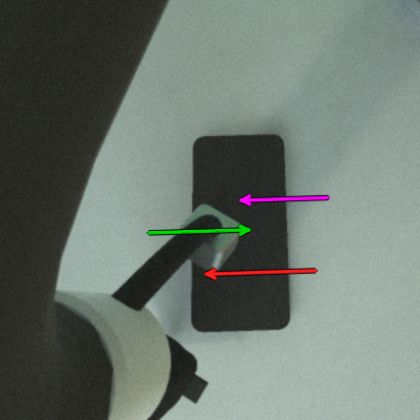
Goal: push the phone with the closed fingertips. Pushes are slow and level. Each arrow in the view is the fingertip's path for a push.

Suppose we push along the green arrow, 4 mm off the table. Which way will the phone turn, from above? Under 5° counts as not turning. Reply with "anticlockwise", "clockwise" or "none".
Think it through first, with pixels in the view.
The push goes from (149, 232) to (248, 229).
In the view, it goes mostly right.
The center of mass is at (240, 229).
The push's line passes through the center of mass.
Pushing right, through the center of mass, slides it with almost no turn.
Answer: none
